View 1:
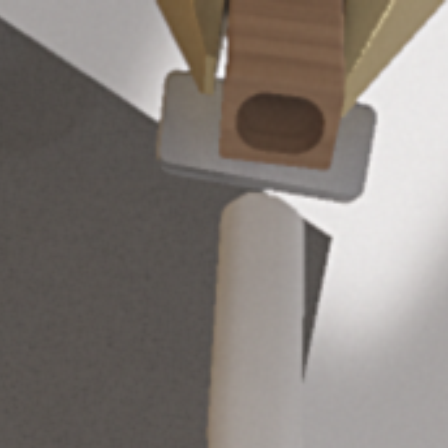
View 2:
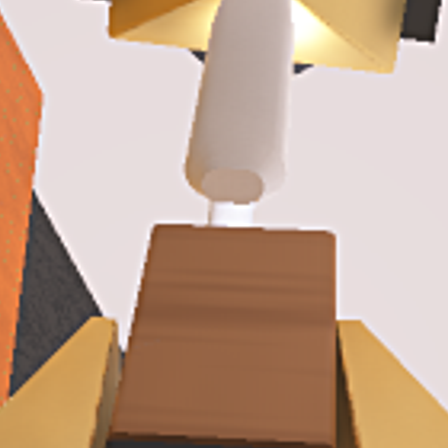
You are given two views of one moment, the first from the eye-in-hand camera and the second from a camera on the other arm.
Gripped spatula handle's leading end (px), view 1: [262, 206]
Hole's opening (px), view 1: [280, 124]
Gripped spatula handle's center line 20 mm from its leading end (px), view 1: [259, 290]
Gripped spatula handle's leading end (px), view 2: [232, 186]
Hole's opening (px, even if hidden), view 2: [242, 285]
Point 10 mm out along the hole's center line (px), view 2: [247, 240]
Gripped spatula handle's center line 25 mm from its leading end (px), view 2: [243, 100]
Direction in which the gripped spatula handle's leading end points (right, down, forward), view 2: [-0.07, 0.66, -0.75]
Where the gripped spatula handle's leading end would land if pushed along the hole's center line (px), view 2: [220, 284]
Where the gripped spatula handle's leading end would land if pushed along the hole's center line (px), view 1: [265, 123]

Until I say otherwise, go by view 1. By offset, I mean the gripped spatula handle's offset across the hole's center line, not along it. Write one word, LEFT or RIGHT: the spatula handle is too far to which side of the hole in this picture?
LEFT

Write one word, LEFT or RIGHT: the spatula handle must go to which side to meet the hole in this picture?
RIGHT
